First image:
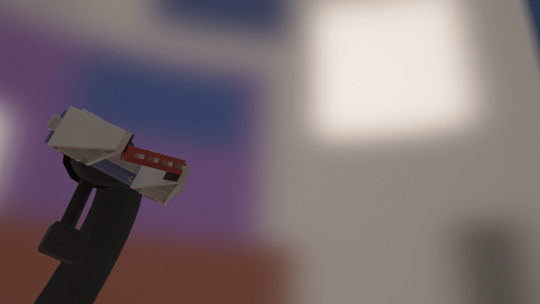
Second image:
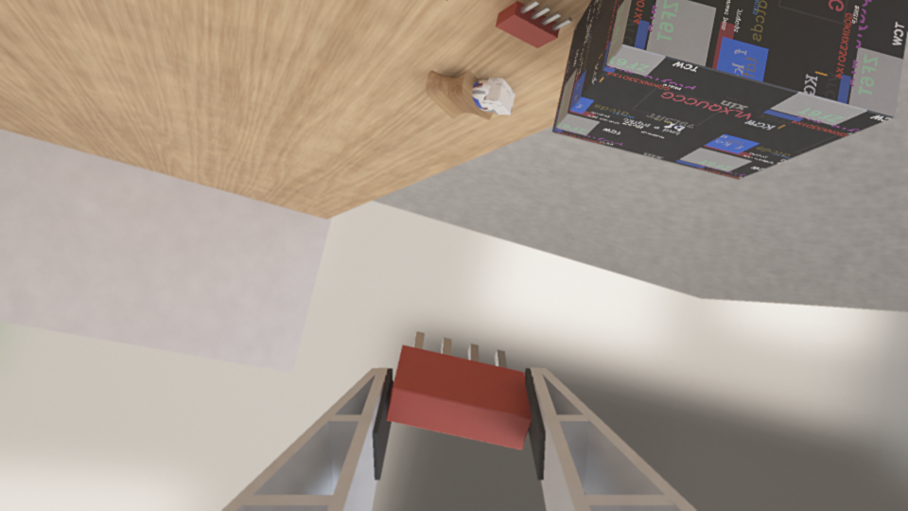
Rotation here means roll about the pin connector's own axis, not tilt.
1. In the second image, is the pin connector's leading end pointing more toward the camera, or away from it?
Away

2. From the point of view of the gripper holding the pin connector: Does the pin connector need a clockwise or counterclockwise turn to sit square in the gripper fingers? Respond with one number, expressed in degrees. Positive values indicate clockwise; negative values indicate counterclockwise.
-14
